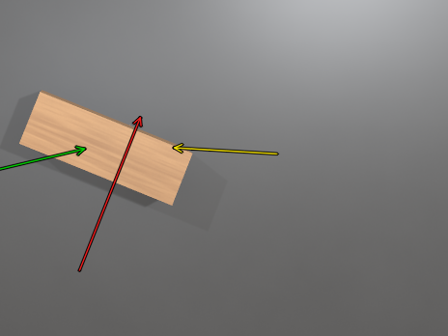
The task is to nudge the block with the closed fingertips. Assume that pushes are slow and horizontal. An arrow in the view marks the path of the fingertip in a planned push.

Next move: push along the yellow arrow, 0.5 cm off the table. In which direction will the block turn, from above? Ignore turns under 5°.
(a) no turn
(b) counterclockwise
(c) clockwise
a
